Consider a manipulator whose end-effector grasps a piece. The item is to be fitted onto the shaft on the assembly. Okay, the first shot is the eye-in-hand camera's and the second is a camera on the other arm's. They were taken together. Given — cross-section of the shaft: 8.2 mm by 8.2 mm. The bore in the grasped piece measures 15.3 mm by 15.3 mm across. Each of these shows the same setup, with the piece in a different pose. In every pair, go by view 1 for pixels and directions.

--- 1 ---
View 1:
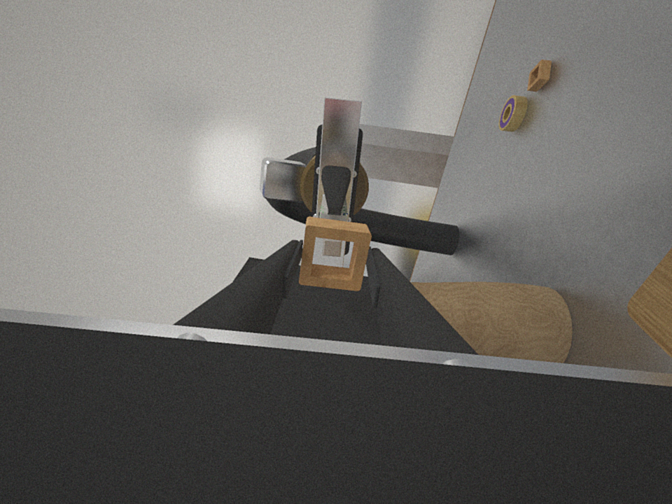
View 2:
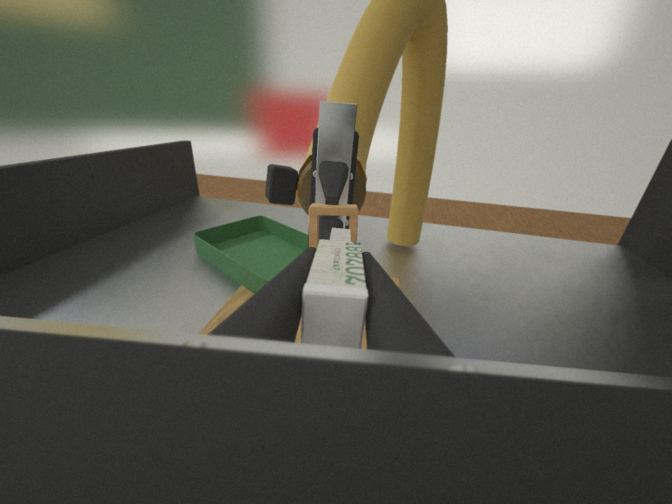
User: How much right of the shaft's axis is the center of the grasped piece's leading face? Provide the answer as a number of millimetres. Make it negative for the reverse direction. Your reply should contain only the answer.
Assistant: 1
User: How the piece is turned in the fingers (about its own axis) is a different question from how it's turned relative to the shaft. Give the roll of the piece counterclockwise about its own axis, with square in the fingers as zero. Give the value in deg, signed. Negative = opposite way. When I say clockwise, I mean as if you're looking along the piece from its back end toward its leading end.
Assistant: -3
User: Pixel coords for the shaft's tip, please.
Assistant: (331, 248)
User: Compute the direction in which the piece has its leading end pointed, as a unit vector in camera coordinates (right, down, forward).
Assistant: [-0.05, -0.39, 0.92]

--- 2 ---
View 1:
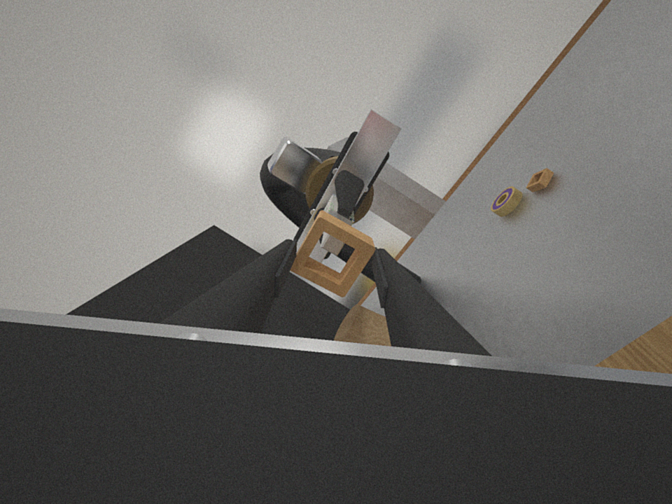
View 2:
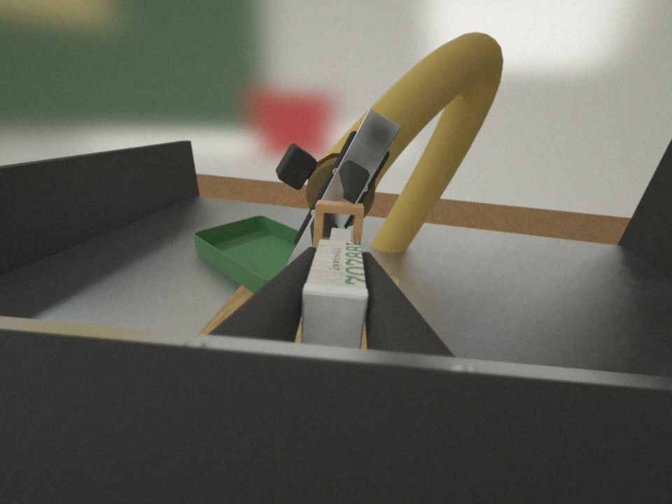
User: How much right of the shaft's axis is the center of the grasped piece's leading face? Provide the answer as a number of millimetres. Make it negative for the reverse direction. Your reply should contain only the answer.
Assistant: 0
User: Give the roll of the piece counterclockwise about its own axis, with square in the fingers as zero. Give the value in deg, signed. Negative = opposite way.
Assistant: -24
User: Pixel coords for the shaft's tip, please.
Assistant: (333, 244)
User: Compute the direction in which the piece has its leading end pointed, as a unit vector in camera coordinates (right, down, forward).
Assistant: [0.02, -0.35, 0.94]

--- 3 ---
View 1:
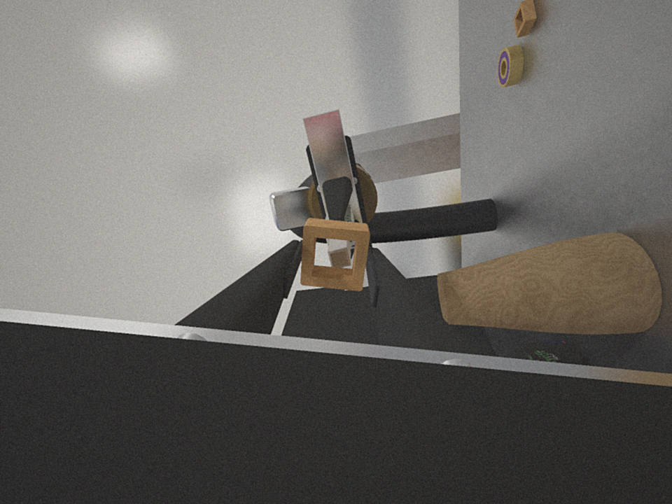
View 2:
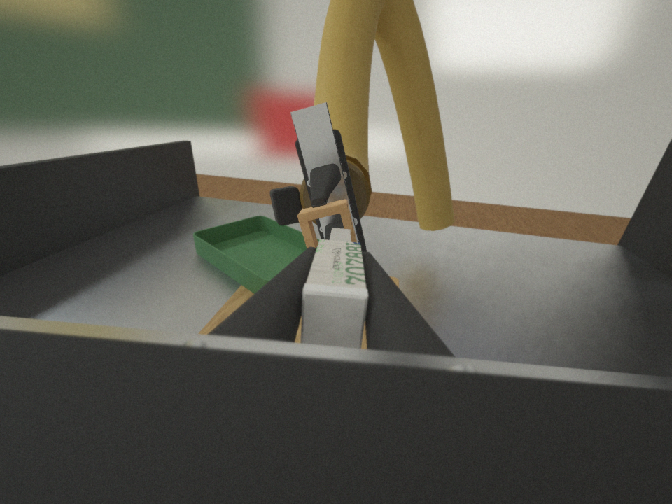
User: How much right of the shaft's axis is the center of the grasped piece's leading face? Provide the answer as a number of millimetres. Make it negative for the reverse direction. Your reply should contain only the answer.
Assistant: -2
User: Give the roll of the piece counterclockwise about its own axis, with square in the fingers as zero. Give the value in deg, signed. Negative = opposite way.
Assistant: 0
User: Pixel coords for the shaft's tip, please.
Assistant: (339, 259)
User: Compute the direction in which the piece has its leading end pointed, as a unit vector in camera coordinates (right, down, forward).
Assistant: [0.03, -0.35, 0.94]

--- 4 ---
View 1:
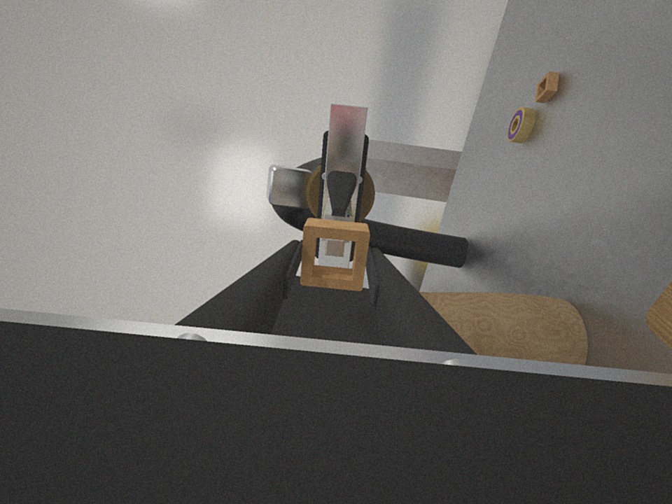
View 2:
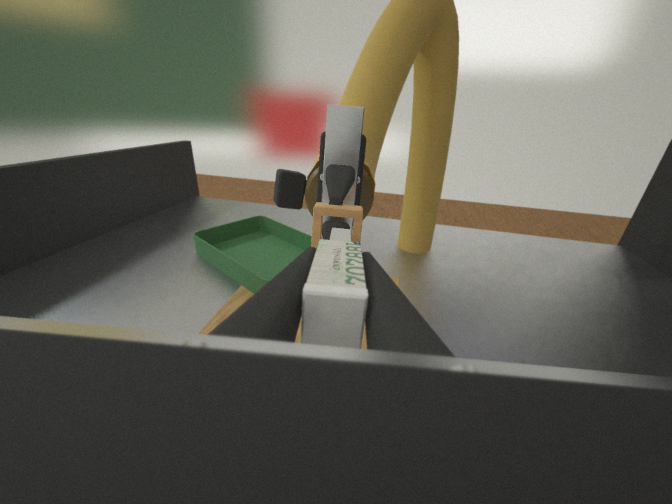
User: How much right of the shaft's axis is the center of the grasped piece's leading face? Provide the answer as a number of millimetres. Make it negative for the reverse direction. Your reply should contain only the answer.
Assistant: 0
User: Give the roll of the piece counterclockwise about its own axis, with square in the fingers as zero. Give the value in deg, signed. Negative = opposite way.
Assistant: 0
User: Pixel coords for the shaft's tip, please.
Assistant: (334, 247)
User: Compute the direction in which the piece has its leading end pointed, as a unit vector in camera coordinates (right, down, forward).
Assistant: [0.03, -0.36, 0.93]

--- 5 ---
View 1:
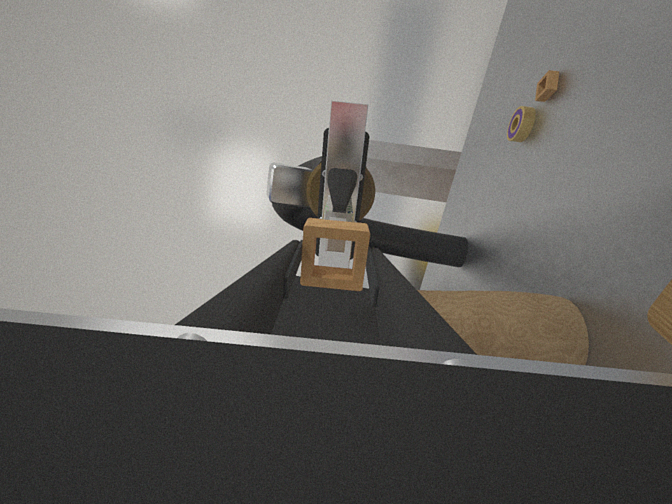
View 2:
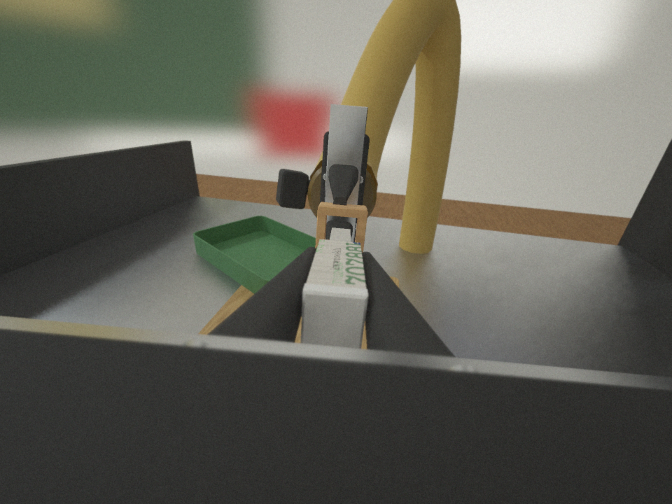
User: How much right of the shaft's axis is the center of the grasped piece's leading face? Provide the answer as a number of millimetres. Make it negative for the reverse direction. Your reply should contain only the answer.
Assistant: 0
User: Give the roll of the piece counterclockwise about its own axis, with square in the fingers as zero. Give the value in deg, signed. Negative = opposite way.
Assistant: 0
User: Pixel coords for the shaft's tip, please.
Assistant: (335, 243)
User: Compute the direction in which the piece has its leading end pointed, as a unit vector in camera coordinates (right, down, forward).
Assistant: [0.03, -0.35, 0.94]
